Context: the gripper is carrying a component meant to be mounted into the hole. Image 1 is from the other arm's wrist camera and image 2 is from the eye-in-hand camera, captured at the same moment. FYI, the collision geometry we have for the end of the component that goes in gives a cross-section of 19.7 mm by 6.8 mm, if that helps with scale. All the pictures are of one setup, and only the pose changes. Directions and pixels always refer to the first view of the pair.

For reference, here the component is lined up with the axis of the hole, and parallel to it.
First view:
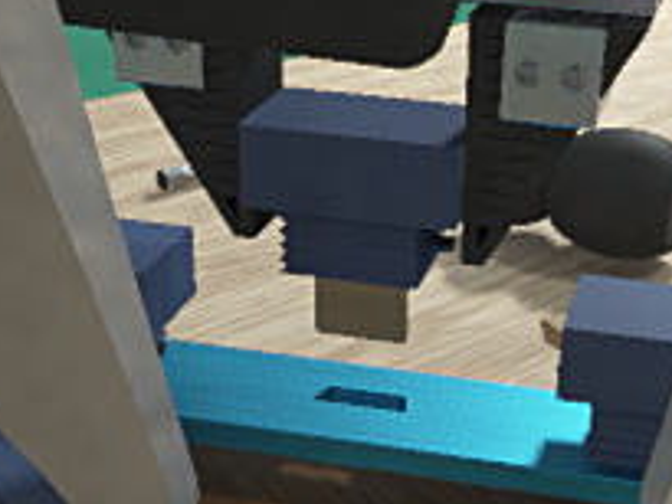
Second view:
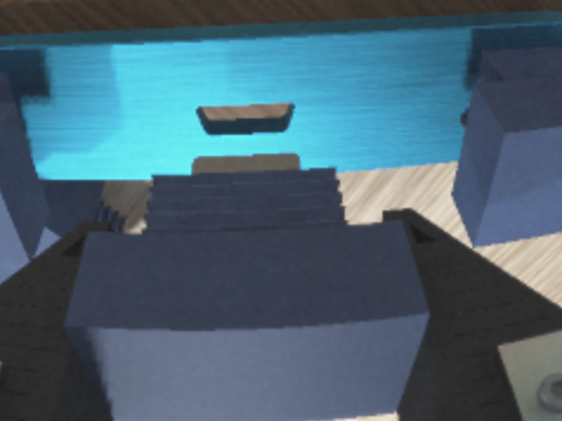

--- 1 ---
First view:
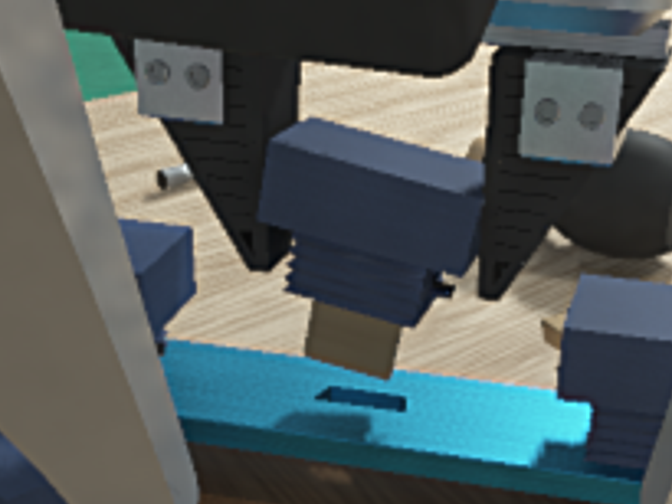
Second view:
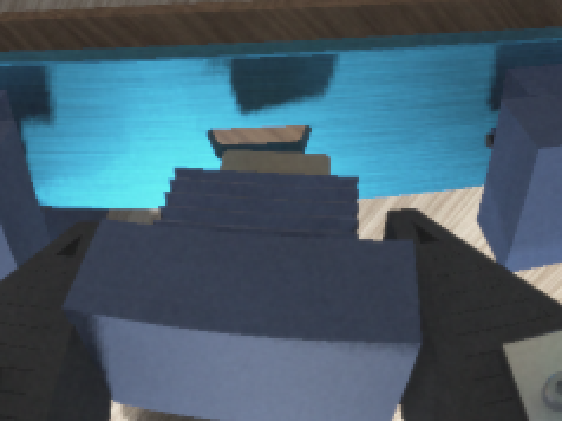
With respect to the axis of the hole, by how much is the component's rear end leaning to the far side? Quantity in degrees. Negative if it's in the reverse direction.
3
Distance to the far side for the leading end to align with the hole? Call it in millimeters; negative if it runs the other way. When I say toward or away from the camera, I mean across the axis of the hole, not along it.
-1
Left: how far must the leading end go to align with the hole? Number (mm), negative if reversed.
-3
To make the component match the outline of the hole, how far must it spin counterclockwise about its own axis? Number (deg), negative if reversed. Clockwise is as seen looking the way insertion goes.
0
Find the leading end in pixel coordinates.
[349, 364]
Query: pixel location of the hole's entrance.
[363, 398]
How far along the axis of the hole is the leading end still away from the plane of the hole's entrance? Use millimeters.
8 mm

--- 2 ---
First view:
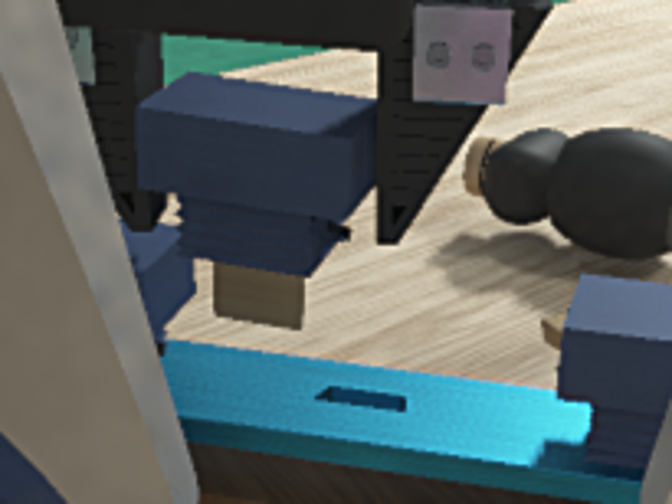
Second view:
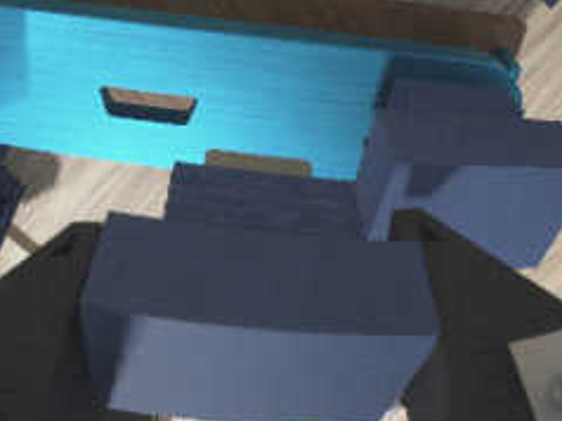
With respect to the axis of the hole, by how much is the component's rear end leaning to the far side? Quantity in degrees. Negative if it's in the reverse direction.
0
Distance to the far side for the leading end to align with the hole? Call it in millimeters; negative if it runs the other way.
-7
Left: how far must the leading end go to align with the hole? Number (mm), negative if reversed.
-21
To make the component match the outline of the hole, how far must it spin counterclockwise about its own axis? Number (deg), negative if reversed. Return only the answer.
0
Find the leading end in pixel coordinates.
[262, 318]
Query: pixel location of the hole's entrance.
[363, 398]
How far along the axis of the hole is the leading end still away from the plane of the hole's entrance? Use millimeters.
16 mm

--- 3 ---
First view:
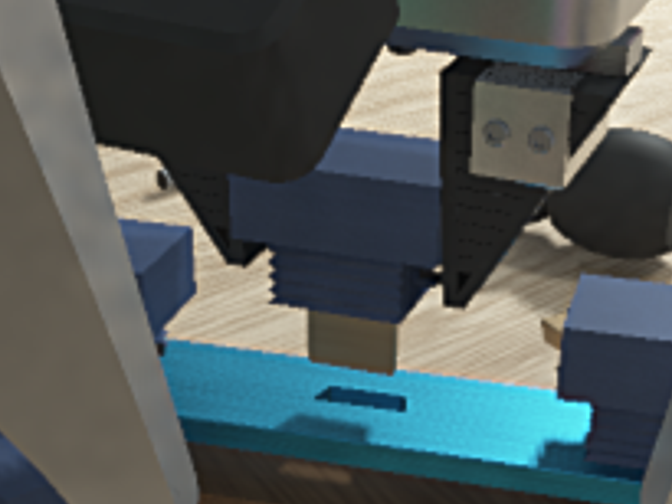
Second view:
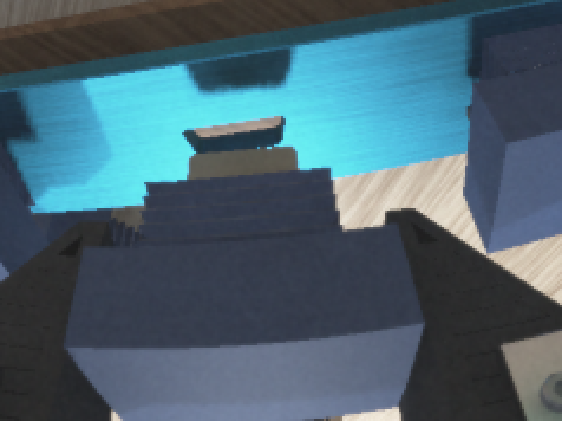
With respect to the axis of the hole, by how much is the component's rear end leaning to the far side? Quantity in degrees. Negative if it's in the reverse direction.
0
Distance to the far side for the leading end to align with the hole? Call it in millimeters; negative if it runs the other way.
1
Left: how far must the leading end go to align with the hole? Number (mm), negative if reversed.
-2
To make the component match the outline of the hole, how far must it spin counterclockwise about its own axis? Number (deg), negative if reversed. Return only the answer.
4
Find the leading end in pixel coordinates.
[355, 363]
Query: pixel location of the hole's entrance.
[363, 398]
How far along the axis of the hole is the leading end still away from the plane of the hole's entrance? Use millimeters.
9 mm

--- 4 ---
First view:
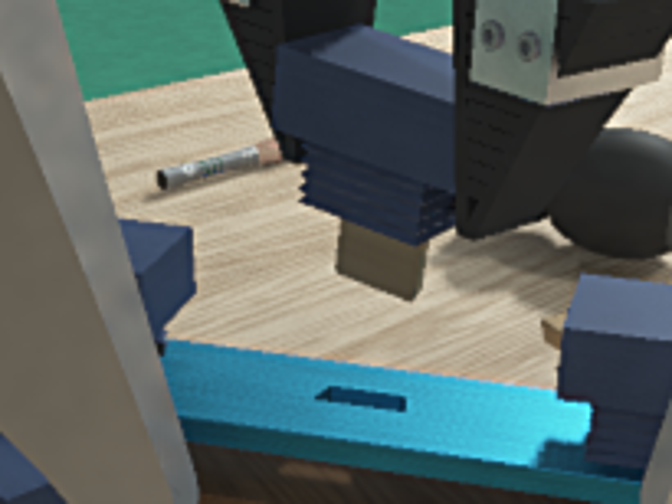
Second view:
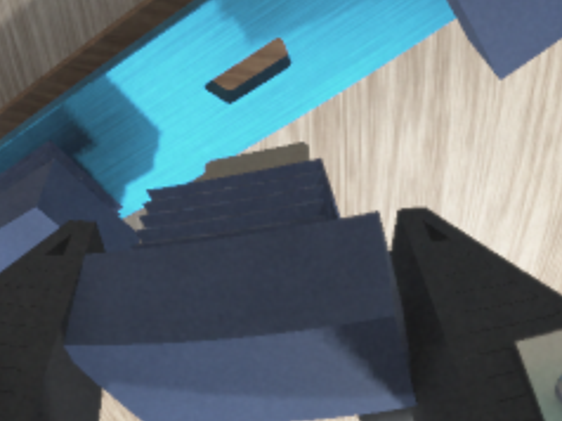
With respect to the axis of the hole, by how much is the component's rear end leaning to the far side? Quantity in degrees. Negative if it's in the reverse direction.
-2
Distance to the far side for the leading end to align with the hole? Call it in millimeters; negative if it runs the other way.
-4
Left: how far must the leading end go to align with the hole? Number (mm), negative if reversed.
3
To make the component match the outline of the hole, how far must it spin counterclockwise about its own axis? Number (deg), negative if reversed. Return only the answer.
18
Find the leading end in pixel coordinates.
[380, 283]
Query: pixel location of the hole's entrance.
[363, 398]
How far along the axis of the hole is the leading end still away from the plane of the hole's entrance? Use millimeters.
25 mm

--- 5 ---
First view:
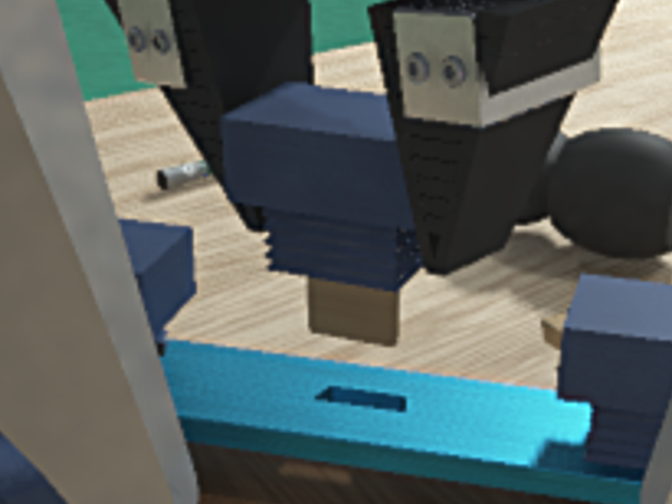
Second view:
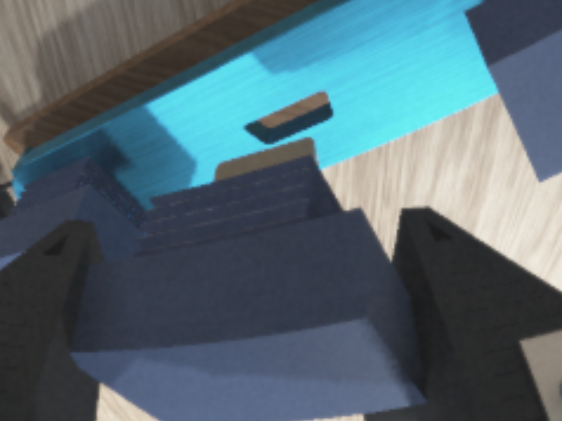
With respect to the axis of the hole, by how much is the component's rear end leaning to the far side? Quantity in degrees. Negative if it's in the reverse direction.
0
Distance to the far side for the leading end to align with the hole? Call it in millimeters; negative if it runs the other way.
5
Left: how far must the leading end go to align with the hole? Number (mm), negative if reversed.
-1
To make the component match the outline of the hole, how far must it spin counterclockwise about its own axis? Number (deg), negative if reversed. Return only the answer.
8
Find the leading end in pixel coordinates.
[357, 334]
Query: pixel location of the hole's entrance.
[363, 398]
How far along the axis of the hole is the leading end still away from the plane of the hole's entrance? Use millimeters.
17 mm
